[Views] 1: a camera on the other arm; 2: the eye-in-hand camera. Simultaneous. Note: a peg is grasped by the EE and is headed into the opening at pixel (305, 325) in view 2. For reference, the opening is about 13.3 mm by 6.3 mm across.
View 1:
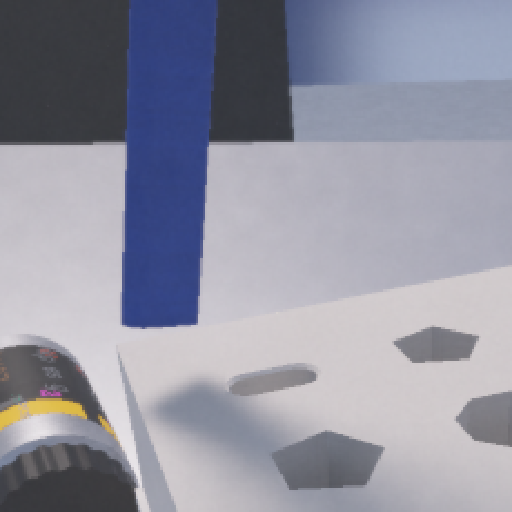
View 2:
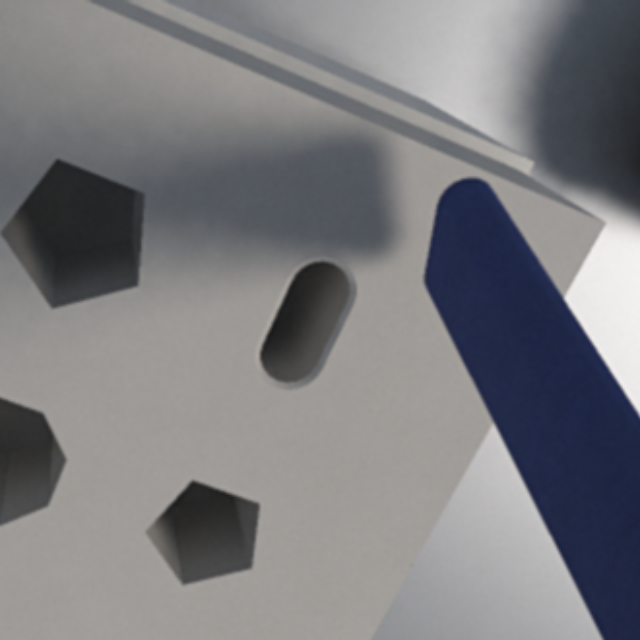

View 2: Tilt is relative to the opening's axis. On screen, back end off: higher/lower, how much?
Lower, 15°
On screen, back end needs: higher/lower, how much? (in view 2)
Higher, 15°
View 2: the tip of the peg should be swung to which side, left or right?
right
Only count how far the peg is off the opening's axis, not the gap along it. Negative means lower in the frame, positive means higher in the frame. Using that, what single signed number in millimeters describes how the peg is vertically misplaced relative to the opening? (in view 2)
+10.7 mm
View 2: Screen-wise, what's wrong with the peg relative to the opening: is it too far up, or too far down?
It's too far up on the screen.
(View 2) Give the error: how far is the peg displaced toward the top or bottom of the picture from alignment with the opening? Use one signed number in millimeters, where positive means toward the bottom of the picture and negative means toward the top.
-10.7 mm
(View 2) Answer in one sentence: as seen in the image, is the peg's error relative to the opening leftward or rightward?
Its error is rightward.
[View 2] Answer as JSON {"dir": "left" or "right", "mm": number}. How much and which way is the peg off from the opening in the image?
{"dir": "right", "mm": 12.0}
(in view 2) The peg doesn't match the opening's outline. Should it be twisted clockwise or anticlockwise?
clockwise
